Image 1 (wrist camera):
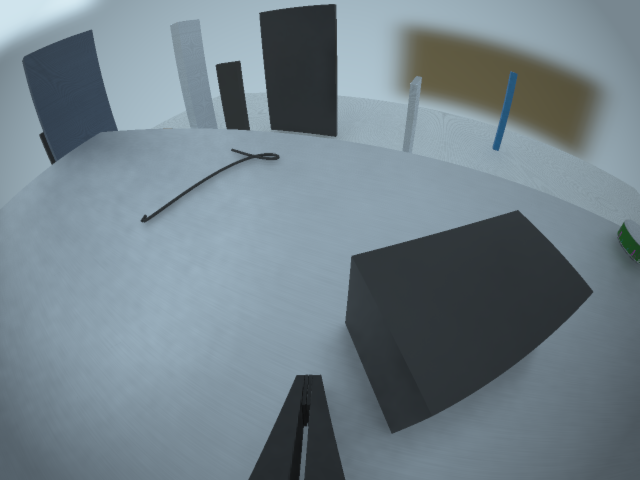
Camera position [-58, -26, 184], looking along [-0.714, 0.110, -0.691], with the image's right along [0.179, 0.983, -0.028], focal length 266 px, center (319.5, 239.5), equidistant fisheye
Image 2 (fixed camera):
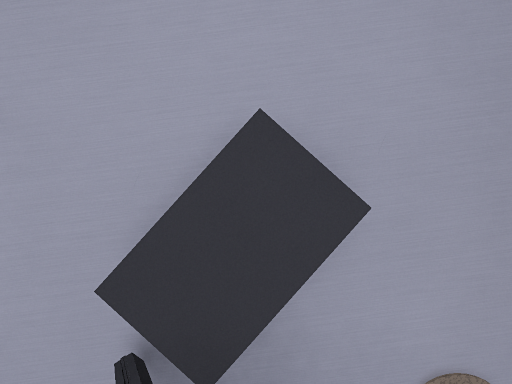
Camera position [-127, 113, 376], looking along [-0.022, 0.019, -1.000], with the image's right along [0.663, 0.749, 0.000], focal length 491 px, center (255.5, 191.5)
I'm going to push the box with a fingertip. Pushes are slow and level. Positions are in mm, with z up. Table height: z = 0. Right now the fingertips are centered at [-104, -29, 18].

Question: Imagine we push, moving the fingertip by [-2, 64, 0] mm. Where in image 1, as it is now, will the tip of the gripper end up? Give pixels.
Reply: [406, 360]

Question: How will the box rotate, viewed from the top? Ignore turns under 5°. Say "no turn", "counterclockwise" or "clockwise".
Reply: no turn

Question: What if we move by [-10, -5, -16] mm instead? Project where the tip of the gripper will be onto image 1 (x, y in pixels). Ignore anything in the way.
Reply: [302, 378]
